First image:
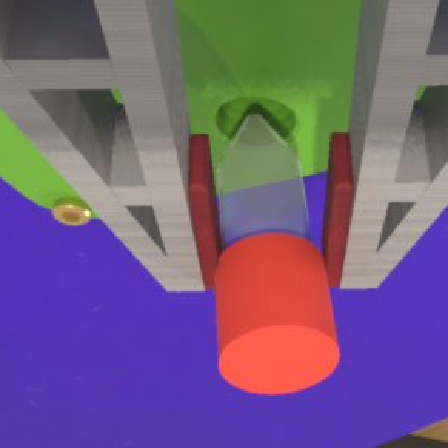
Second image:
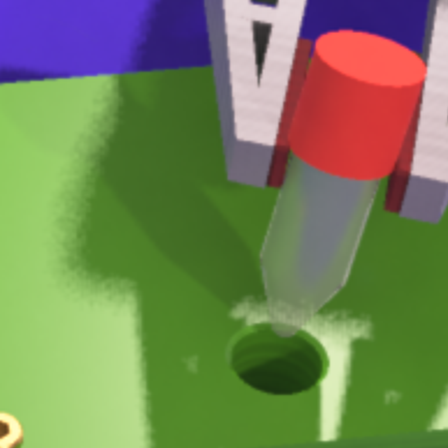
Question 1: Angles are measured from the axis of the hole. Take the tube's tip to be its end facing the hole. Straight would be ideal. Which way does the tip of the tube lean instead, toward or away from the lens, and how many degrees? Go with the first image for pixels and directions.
Away from the lens, 13°
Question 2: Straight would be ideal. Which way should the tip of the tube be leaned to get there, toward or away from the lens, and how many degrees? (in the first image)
Toward the lens, 13°
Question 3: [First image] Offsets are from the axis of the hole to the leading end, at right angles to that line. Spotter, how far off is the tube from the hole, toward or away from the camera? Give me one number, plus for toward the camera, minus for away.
+3.2 mm
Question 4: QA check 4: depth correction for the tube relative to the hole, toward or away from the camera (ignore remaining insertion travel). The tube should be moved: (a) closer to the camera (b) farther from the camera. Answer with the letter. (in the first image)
b
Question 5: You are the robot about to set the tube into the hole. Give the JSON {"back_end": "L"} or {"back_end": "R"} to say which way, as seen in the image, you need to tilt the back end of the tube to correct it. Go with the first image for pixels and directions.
{"back_end": "L"}
